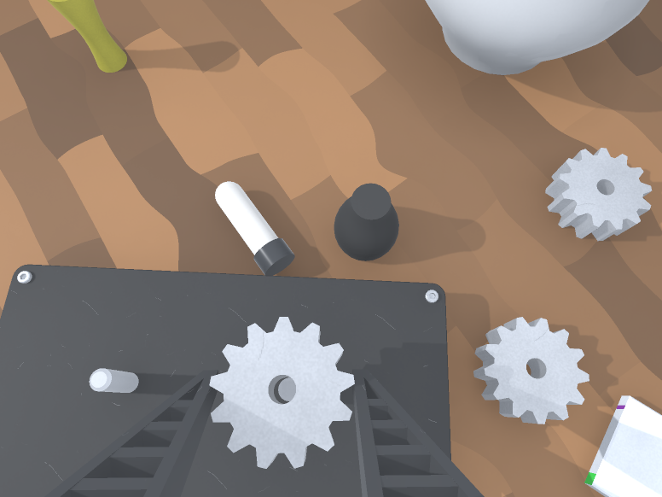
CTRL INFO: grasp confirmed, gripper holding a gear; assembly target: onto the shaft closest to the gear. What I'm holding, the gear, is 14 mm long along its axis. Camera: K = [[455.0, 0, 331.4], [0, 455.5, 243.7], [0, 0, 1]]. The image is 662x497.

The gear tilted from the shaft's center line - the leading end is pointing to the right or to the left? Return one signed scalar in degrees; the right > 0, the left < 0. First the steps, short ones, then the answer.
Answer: Leading end at (286, 390)
10 mm back along its center line: (283, 389)
If it were straight, that would be at (282, 389)
The difference has a component of 0.6 px to the right
At about 3.67 px/mm, that's 0.6 / 3.67 = 0.2 mm
Its rear end leans asin(0.2 / 10) = 1° that way, so its leading end points to the left
Final answer: -1

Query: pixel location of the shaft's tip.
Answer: (289, 389)

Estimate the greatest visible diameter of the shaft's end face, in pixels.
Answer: 17 px

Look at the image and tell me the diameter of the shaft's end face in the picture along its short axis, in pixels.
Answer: 16 px

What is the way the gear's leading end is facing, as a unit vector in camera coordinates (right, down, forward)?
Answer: [-0.01, 0.33, 0.94]

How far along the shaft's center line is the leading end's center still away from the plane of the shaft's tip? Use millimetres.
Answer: Hard to tell from nearly end-on: about 0 to 13 mm. A side view would help.

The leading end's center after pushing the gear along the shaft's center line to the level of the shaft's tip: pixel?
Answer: (289, 391)

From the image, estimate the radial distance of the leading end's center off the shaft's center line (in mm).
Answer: 0.6 mm
